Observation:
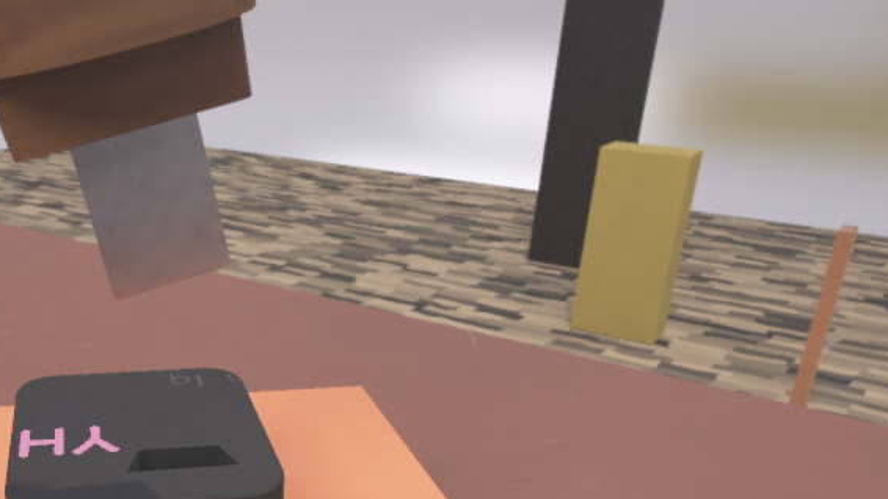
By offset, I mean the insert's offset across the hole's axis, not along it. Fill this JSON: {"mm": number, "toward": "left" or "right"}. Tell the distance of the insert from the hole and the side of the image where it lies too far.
{"mm": 1.4, "toward": "left"}

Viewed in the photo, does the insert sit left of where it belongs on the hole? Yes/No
Yes

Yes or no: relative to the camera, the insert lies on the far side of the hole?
No

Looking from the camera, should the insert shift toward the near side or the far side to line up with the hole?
Far side

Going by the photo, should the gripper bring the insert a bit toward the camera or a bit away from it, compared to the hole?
A bit away from the camera, 0.8 mm.

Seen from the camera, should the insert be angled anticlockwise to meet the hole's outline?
No

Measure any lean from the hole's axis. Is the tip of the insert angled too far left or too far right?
Too far right

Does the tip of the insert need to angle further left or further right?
Further left

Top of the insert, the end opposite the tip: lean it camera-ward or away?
Away
